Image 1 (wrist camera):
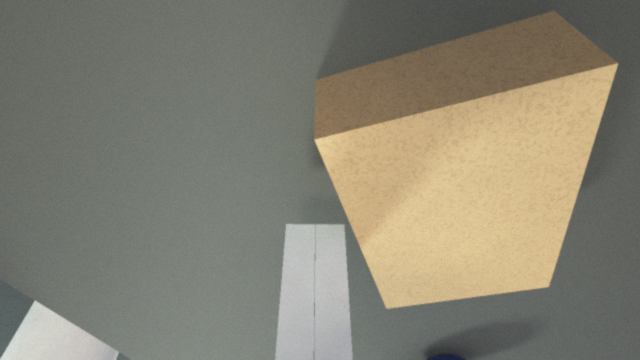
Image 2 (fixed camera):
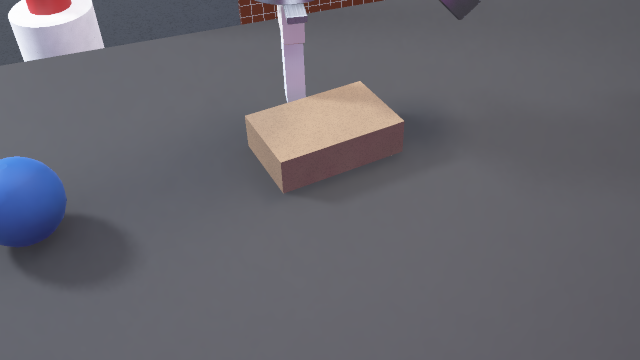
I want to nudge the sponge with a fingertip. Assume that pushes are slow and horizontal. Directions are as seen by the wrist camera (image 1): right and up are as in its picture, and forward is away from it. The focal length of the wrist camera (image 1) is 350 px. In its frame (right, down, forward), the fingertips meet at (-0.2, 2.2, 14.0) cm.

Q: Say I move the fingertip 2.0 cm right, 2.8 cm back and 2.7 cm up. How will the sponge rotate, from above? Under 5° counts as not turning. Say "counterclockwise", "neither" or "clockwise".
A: clockwise

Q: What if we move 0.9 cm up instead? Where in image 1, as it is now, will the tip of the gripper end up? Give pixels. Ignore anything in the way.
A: (315, 212)

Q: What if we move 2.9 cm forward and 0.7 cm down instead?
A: (316, 241)

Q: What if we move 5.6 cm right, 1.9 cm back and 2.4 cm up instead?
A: (477, 173)

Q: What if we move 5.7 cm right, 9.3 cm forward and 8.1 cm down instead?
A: (402, 335)
